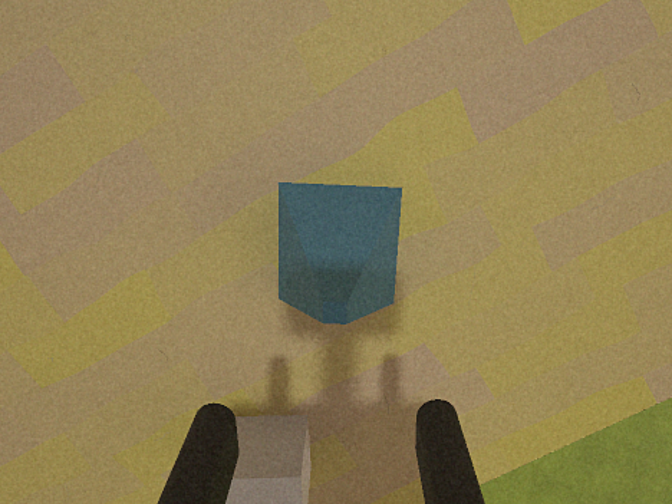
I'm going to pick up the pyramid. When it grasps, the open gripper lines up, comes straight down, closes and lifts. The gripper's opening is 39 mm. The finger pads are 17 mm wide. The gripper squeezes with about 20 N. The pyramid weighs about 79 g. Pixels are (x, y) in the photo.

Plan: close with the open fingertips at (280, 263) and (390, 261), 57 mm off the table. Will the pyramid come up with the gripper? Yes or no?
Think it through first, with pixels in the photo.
Way in: clear.
The fingers overlap it by 25 mm from their tips.
Width at the pads: 20 mm
Once gripped, the pads press on it about 15° from head-on.
Weight: about 79 g
Center of mass: (337, 260), 6 mm horizontally from the middle of where it's gripped
The pads can hold that.
Answer: Yes
